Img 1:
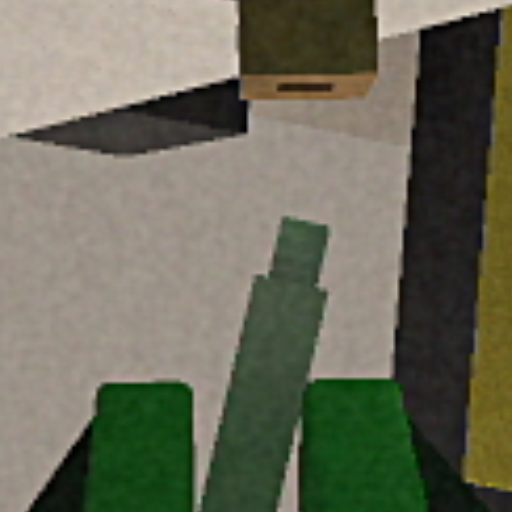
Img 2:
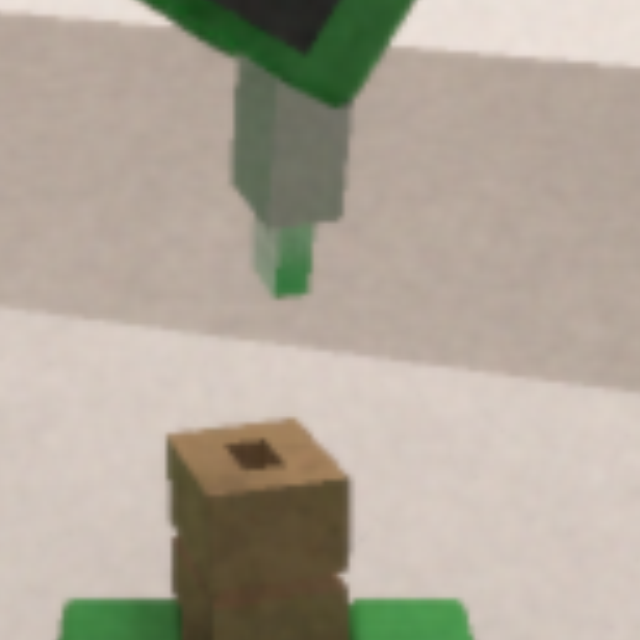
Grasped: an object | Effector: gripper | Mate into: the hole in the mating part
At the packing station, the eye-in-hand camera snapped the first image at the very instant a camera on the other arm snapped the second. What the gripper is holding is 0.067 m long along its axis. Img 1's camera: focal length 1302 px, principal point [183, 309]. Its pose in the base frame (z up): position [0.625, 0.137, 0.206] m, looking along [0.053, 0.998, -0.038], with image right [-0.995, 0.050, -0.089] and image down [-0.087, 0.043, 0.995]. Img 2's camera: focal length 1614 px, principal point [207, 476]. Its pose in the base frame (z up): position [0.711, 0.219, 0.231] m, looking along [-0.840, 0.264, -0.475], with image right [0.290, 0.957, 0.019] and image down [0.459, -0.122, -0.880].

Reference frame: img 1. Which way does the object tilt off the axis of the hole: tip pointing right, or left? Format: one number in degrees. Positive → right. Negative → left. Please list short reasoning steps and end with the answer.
Tip at [306, 223]
20 mm back along its center line: [254, 442]
If it were straight, that would be at [311, 449]
The difference has a component of 56.4 px left
At about 11.48 px/mm, that's 56.4 / 11.48 = 4.9 mm
Its rear end leans asin(4.9 / 20) = 14° that way, so its tip points right
Answer: +14
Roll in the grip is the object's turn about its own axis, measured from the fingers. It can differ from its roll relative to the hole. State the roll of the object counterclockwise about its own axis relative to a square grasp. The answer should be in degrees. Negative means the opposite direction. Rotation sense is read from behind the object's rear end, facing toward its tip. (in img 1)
+4
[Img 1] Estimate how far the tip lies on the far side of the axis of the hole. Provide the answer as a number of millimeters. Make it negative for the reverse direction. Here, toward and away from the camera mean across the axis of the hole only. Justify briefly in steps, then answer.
Img 1: tip at [306, 223], hole at [305, 87]
Img 2: tip at [279, 281], hole at [254, 455]
Let g be the gap along the axis, d the offset away from img 1's camera, and s the offset to the right in img 1
s ≈ -0.2 mm
In img 1 it looks 11.9 mm out along the axis: 0.97 g + 0.23 d = 11.9
In img 2 it looks 1.8 mm across the axis (right is positive): 0.94 d - 0.35 s = 1.8
Solving: g = 11.8 mm, d = 1.8 mm
Answer: +1.8
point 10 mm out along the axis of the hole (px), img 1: [307, 200]
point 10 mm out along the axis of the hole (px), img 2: [251, 310]
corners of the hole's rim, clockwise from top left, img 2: [223, 444], [264, 439], [286, 465], [243, 471]
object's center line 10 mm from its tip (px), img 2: [289, 135]
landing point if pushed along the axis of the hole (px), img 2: [282, 451]
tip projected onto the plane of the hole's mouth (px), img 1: [303, 92]
